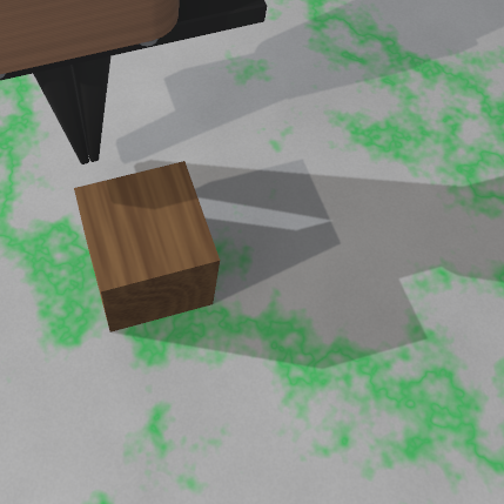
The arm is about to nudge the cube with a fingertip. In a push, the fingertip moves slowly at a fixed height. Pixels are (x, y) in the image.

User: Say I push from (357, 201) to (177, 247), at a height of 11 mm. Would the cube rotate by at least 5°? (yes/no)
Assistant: no

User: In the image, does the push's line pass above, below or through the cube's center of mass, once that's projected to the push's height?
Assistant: Through it

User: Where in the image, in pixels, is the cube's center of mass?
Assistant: (146, 248)

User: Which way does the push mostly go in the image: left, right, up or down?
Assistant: left
